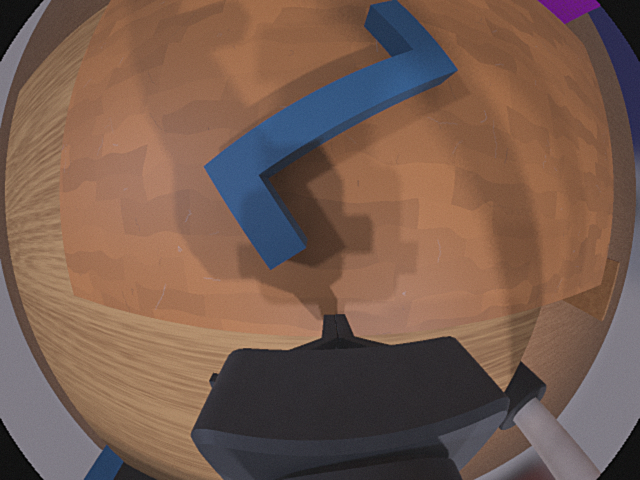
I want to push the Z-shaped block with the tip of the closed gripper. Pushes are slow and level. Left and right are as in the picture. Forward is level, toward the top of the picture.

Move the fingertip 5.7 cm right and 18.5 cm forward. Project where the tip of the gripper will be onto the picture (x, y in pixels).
(421, 35)

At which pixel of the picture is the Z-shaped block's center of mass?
(341, 106)

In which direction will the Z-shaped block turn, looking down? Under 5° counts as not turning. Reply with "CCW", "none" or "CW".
CCW
